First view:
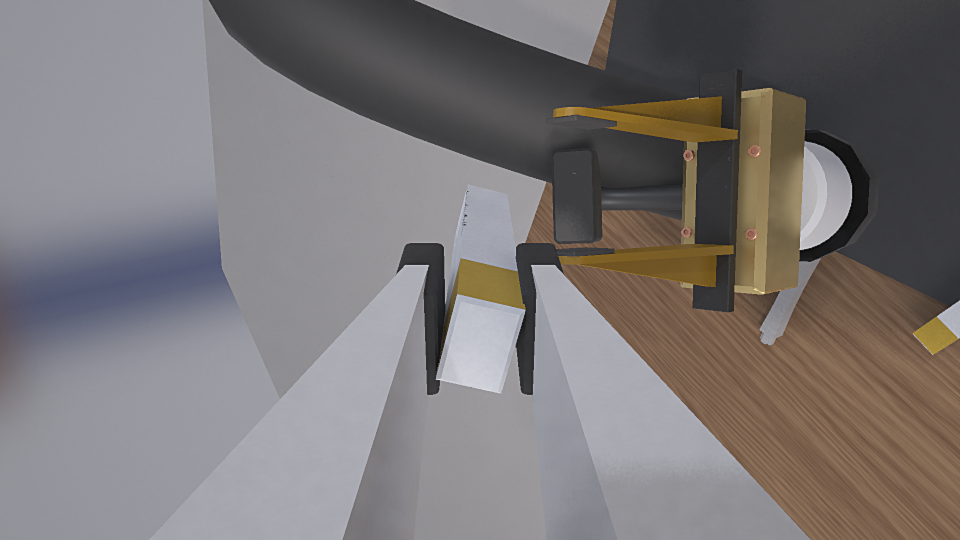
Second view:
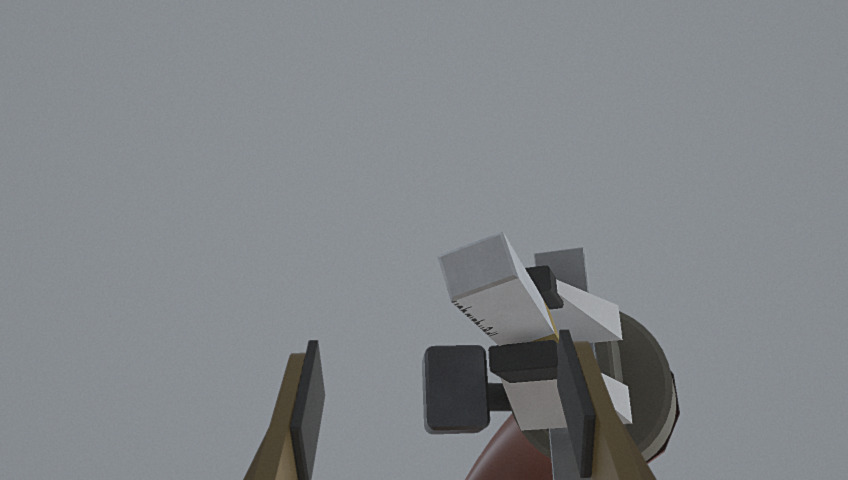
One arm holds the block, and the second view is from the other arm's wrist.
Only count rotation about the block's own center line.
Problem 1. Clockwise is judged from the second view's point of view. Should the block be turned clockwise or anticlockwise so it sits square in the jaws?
Clockwise

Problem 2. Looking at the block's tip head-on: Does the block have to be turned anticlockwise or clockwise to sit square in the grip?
Clockwise

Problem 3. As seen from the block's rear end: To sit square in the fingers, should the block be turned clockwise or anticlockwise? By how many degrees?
14° anticlockwise

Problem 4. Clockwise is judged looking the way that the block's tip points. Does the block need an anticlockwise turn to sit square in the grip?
Yes
